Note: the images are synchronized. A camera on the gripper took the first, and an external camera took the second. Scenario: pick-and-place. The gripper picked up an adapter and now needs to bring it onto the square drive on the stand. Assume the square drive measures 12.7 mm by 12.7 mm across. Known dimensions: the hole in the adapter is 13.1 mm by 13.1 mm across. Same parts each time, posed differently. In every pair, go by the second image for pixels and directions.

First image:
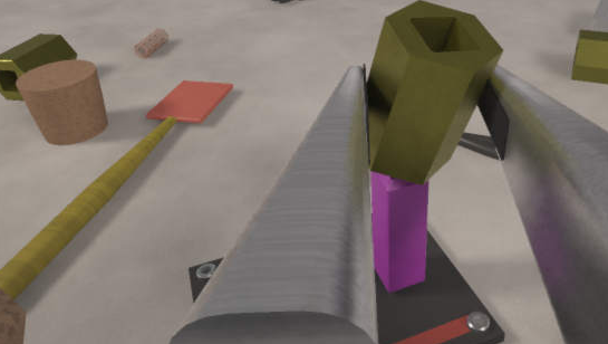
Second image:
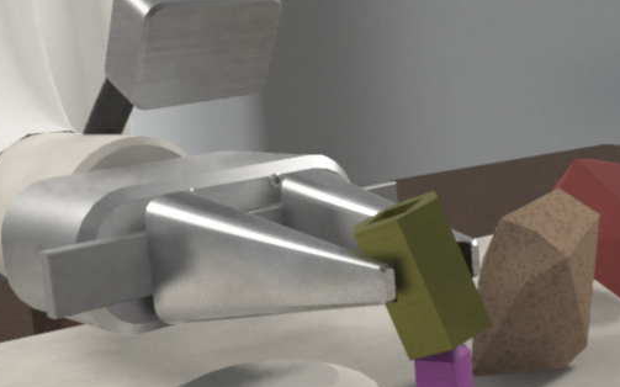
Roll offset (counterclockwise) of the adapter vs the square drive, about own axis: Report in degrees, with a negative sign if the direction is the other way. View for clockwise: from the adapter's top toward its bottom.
-1
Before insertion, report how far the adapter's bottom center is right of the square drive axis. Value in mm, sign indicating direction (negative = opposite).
2.2
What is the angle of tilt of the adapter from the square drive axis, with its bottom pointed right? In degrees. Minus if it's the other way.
19
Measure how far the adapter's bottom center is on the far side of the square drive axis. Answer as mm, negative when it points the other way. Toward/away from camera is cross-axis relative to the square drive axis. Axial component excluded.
-3.5
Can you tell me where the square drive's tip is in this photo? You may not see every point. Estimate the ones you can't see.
x=442, y=347
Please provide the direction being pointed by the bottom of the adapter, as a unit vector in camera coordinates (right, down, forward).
[0.39, 0.91, 0.15]
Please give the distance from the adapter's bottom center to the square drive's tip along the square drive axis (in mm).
4.2

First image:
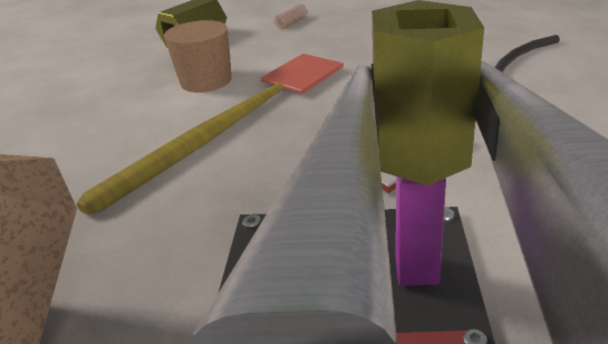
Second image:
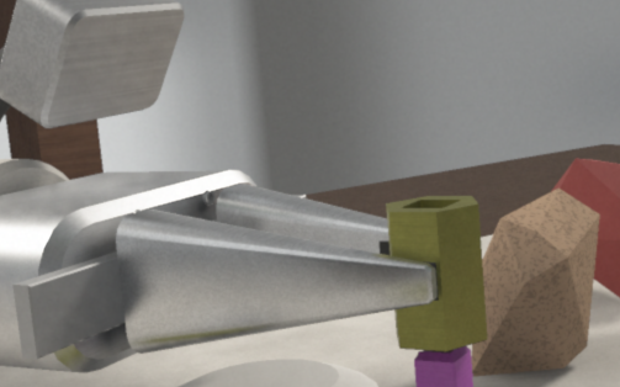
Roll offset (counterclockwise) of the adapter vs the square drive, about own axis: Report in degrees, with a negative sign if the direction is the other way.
0
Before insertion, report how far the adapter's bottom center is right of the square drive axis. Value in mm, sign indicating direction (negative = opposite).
0.0
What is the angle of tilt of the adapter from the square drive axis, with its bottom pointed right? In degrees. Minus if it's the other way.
0
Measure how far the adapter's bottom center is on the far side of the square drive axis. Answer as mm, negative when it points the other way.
0.0
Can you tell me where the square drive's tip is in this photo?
x=442, y=347
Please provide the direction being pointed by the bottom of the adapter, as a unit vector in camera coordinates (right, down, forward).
[0.07, 0.99, 0.15]
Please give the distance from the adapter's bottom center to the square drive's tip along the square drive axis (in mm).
3.0

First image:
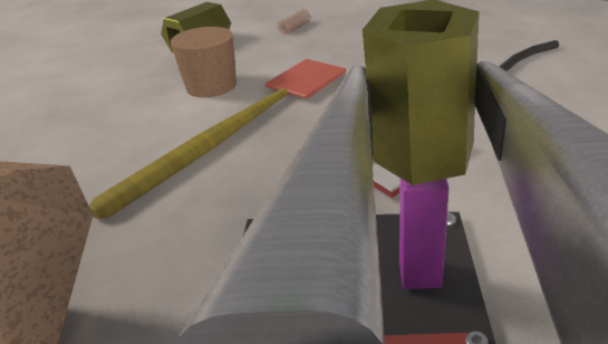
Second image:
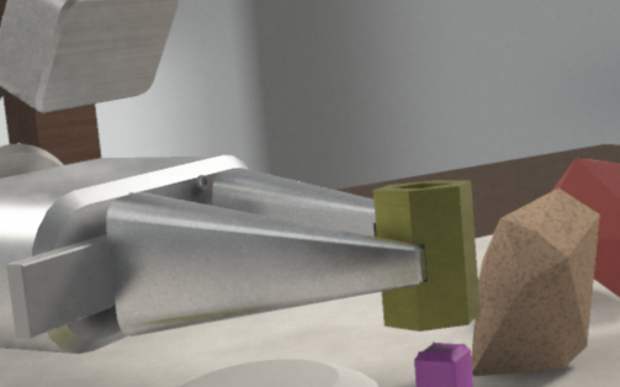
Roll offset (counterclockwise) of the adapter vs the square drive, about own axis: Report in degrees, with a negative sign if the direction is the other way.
-20
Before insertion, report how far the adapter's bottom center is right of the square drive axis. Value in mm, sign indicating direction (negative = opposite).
-2.0
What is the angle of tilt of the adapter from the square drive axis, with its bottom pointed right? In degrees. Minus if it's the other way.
0
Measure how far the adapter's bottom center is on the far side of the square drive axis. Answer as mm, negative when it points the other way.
1.5
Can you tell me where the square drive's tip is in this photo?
x=442, y=347
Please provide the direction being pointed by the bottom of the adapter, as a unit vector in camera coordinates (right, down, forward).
[0.07, 0.99, 0.09]
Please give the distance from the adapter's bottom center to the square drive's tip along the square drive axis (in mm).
7.8

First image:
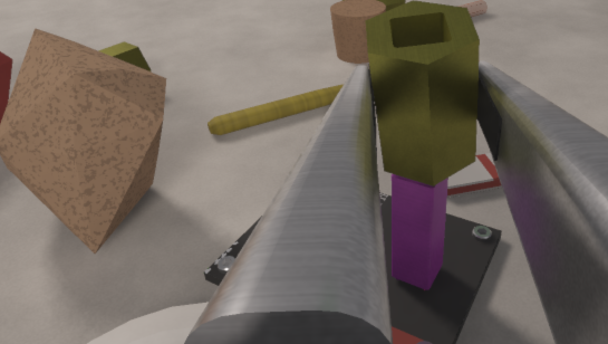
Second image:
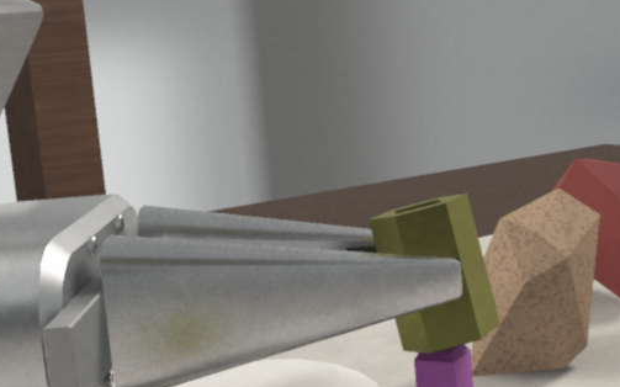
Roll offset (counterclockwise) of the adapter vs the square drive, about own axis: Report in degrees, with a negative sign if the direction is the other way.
30
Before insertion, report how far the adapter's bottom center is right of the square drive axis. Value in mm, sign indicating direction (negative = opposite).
3.1
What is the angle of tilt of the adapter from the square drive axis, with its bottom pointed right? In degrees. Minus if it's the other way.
10
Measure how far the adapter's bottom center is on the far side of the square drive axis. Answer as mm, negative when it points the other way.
-1.6
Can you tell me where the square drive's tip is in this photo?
x=442, y=347
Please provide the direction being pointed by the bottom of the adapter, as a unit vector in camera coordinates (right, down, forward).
[0.25, 0.97, 0.07]
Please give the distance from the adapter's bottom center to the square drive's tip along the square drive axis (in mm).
3.0
